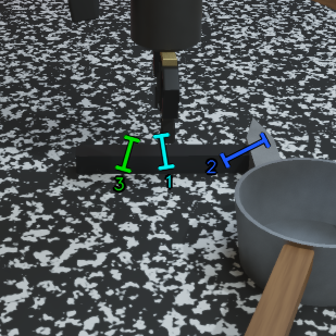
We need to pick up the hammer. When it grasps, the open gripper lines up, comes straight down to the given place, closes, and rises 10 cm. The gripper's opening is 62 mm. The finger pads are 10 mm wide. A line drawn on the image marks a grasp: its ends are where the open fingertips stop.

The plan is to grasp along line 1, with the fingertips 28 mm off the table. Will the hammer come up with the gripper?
No.
